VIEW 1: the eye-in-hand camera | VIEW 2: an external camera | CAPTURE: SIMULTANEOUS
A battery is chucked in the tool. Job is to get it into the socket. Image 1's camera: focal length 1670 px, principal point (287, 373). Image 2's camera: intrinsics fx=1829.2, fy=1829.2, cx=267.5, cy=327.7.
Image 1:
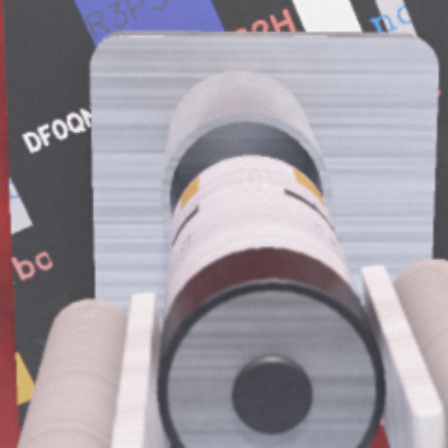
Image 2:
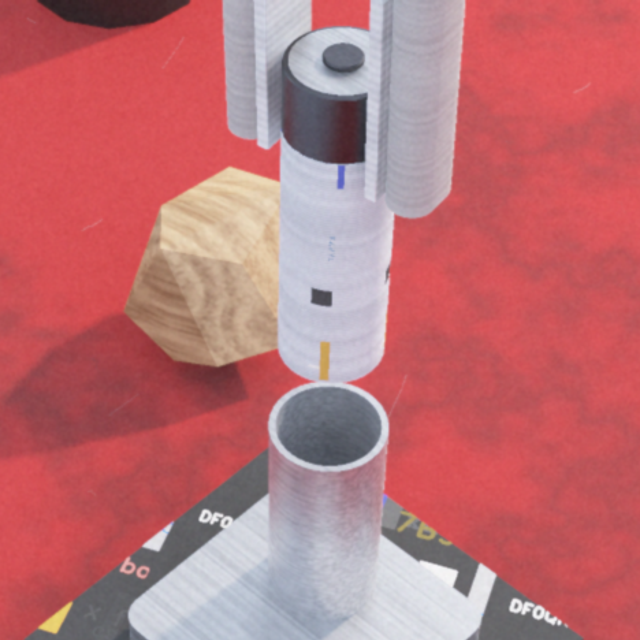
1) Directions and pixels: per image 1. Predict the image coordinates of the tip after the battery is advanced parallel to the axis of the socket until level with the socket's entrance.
(246, 200)
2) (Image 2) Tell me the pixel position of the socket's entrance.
(328, 425)
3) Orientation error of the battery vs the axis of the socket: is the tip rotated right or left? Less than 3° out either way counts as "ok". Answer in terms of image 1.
ok
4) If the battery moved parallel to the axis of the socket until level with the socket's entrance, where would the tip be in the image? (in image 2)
(327, 426)
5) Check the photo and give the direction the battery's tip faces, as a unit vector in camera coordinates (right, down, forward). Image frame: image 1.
[-0.05, -0.28, 0.96]
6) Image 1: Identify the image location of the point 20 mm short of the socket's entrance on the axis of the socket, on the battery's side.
(250, 226)
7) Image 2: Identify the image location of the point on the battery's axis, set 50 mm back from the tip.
(339, 151)
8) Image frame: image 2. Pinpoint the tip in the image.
(330, 345)
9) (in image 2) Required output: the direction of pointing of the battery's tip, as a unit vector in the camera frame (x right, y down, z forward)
[-0.01, 0.70, 0.71]
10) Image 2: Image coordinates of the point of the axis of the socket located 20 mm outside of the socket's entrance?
(331, 359)
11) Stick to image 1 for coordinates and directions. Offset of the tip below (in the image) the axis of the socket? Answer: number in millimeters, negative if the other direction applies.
+0.3
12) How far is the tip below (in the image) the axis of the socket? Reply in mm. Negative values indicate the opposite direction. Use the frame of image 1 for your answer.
+0.3
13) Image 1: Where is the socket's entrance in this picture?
(246, 198)
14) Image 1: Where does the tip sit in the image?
(251, 234)
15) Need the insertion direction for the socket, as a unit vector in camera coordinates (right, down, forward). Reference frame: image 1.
[-0.05, -0.29, 0.96]
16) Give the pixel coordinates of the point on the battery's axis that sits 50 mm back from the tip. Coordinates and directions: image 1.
(264, 335)
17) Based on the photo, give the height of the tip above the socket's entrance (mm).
24.1 mm
